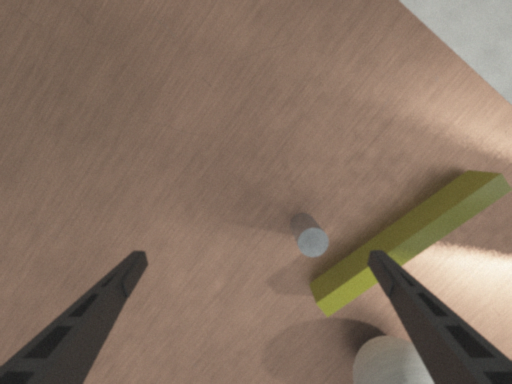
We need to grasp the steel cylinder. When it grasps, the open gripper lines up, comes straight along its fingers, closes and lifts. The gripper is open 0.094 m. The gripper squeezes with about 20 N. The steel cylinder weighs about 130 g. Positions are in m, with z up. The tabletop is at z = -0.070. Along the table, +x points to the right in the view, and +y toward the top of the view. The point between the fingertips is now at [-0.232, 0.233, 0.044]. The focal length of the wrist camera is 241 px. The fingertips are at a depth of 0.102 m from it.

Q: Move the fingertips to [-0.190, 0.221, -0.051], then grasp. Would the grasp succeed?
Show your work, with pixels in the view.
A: Open fingertips: [251, 220] and [365, 220]
Their height above the table: 0.019 m
Way in: clear.
The fingers overlap it by 0.026 m from their tips.
Width at the pads: 0.021 m
Once gripped, the pads press on it about 5° from head-on.
Weight: about 130 g
Center of mass: [307, 232]
The pads can hold that.
Answer: Yes
